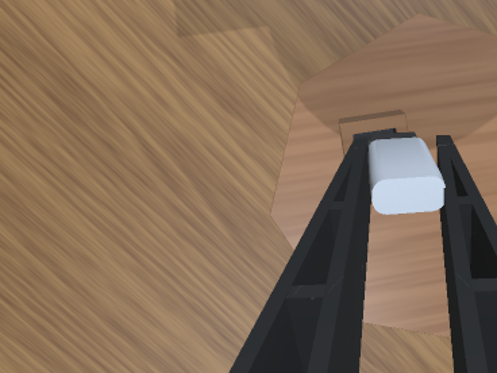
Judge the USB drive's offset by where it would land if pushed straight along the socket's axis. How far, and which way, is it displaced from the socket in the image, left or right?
4.9 mm right
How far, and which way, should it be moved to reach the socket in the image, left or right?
4.9 mm left
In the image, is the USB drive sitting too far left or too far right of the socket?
Right
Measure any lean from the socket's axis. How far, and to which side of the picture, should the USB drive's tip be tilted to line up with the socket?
2° to the left
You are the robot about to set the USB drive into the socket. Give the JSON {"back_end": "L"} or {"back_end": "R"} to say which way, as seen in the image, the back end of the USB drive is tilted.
{"back_end": "L"}
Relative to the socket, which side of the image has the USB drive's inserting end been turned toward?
Right
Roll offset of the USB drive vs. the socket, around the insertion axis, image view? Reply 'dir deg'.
cw 5
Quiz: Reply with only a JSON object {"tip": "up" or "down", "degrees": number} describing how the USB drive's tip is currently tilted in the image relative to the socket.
{"tip": "up", "degrees": 6}
